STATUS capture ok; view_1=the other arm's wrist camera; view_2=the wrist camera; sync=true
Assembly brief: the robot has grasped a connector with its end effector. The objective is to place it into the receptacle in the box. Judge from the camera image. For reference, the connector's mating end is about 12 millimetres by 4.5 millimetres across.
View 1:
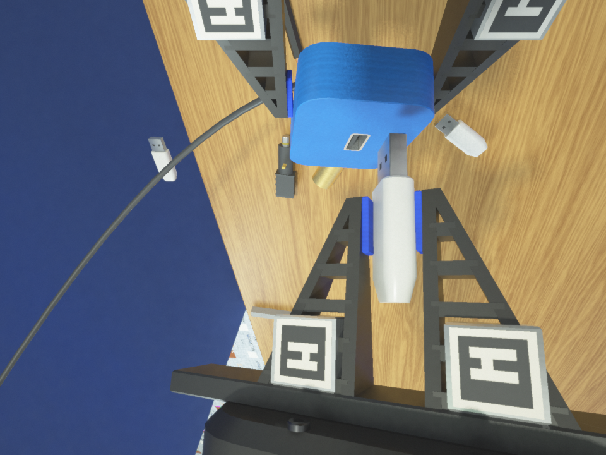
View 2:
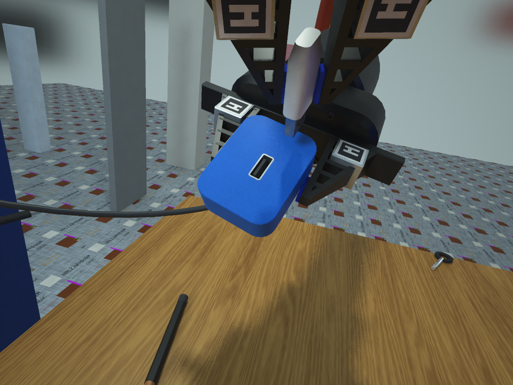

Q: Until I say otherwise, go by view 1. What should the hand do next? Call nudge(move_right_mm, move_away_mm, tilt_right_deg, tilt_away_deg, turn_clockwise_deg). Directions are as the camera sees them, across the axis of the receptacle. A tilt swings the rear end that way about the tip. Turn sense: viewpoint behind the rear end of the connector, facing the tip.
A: nudge(-10.2, 18.4, 0, 3, 2)
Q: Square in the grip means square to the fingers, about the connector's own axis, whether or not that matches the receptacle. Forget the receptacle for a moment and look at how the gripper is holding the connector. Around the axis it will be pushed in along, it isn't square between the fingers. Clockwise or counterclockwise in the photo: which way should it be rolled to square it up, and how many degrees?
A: counterclockwise, 30 degrees
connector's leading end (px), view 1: (391, 143)
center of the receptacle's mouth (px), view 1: (356, 142)
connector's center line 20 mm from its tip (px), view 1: (392, 214)
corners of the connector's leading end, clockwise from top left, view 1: (389, 132), (406, 133), (392, 152), (377, 152)
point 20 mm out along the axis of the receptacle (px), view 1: (355, 201)
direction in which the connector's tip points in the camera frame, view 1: [0.04, -0.98, 0.21]
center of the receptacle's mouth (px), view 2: (261, 166)
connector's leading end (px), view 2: (294, 127)
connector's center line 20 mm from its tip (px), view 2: (299, 91)
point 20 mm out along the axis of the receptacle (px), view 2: (261, 139)
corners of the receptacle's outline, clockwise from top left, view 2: (263, 154), (272, 159), (258, 179), (249, 174)
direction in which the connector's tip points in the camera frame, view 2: [0.01, 0.49, 0.87]
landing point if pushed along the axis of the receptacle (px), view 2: (292, 139)
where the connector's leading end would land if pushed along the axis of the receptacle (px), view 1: (390, 113)
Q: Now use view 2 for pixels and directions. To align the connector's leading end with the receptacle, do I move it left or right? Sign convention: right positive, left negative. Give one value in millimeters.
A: -13
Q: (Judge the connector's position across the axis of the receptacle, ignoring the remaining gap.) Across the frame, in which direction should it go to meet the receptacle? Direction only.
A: left
